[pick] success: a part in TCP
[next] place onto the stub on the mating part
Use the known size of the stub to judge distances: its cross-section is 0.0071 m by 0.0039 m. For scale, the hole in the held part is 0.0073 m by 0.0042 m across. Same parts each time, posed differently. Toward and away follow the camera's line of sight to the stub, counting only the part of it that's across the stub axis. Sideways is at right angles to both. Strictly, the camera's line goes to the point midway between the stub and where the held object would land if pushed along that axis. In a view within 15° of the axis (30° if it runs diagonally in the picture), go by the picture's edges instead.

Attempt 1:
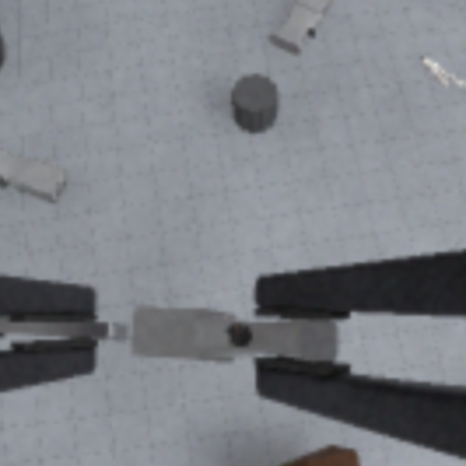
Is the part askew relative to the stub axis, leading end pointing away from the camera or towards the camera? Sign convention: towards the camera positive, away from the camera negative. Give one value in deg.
0
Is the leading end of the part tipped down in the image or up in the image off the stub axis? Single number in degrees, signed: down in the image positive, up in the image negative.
0
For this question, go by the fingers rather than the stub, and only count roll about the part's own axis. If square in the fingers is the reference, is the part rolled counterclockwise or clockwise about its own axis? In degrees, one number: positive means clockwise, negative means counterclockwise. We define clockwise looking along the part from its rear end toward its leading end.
+9
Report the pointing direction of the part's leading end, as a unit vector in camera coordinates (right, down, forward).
[-0.85, 0.00, 0.53]

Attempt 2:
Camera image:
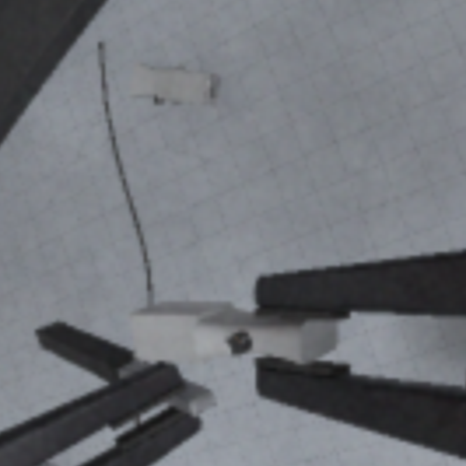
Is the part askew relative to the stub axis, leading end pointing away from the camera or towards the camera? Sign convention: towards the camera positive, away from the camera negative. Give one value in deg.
+22
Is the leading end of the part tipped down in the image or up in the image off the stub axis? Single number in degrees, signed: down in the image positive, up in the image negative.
+14
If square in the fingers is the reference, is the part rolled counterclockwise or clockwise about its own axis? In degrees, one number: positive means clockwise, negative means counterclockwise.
-9
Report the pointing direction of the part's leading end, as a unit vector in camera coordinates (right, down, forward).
[-0.85, 0.00, 0.53]

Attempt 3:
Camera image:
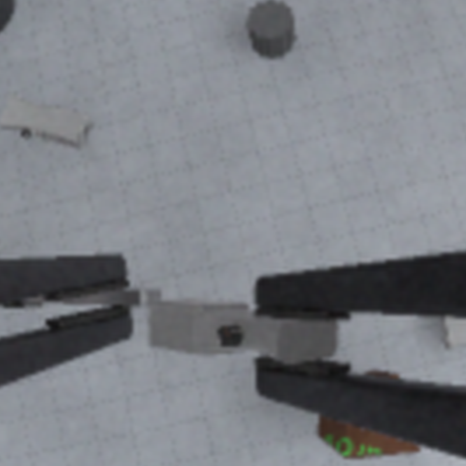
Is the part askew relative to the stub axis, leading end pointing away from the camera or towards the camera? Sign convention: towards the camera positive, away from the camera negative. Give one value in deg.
-11
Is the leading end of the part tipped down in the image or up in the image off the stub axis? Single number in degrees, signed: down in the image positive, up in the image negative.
-3
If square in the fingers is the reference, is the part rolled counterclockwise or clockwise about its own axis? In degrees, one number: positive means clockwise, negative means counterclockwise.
0
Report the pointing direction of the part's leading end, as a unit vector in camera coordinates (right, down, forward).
[-0.69, -0.05, 0.72]
